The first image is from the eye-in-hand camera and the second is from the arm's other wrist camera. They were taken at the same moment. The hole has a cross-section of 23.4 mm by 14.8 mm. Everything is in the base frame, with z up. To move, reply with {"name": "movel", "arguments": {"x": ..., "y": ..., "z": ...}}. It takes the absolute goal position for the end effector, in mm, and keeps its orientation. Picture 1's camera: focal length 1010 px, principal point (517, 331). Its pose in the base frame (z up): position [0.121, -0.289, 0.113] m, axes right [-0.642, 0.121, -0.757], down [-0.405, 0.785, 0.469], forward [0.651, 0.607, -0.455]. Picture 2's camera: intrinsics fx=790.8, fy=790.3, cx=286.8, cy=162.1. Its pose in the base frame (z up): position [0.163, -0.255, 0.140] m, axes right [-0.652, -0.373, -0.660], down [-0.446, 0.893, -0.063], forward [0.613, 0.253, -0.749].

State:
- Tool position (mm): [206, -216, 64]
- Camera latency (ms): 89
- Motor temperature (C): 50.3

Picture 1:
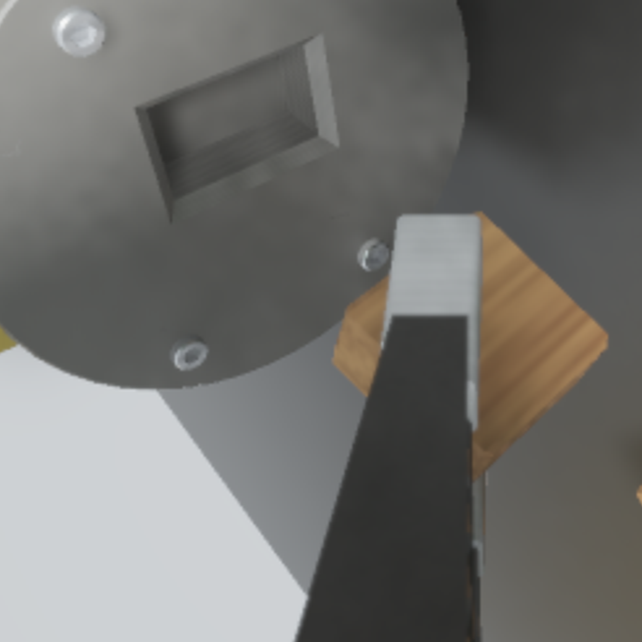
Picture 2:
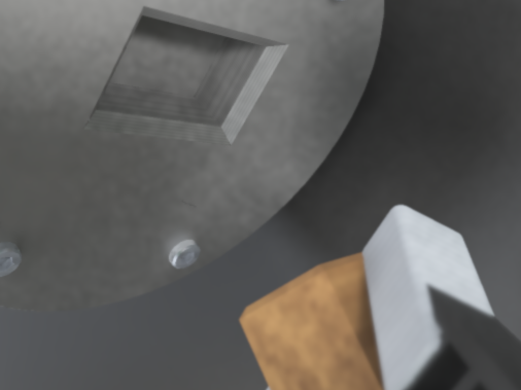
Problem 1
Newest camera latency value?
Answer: 89 ms
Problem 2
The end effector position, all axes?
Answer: [206, -216, 64]
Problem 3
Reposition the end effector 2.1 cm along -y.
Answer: {"name": "movel", "arguments": {"x": 206, "y": -237, "z": 64}}
